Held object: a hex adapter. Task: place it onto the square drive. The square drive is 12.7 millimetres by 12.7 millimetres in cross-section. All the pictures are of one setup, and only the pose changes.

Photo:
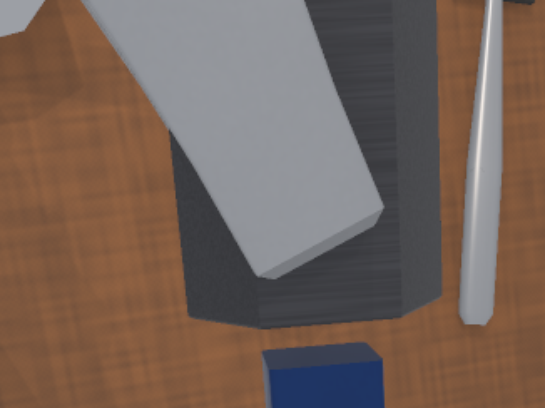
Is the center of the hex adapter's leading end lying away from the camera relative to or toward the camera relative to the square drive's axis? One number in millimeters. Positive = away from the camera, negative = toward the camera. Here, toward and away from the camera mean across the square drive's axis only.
0.0
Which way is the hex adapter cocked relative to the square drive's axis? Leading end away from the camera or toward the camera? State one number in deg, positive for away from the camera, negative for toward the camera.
0

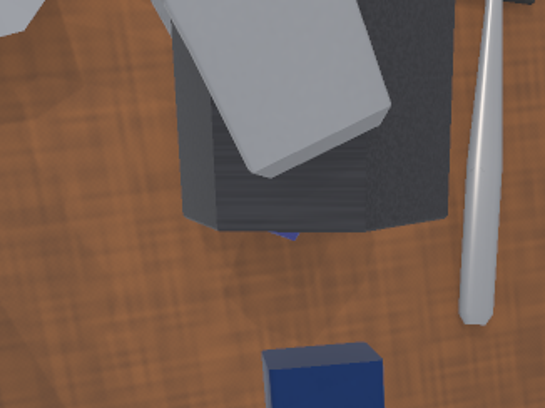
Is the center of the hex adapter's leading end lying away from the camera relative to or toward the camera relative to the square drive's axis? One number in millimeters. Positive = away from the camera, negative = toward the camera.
-1.9
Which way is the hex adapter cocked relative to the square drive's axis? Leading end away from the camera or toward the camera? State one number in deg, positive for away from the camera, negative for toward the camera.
3

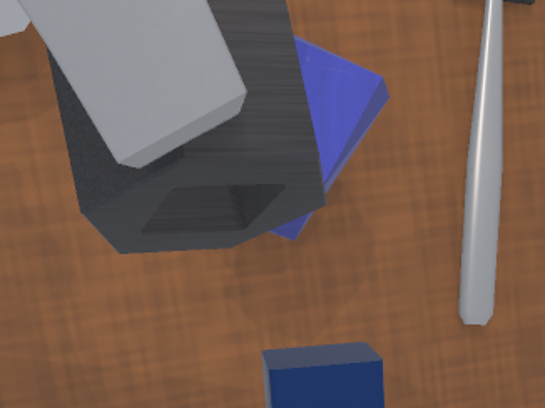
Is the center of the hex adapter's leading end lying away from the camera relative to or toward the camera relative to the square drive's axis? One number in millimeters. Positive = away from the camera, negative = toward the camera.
-0.1
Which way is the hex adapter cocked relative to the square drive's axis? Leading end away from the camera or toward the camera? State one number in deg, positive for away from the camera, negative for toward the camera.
-22

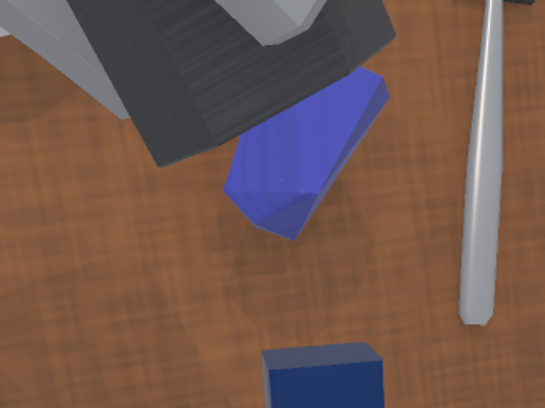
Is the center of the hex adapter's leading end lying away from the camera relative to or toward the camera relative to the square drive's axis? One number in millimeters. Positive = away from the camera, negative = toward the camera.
1.7
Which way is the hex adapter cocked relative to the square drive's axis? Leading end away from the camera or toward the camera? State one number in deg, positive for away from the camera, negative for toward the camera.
8
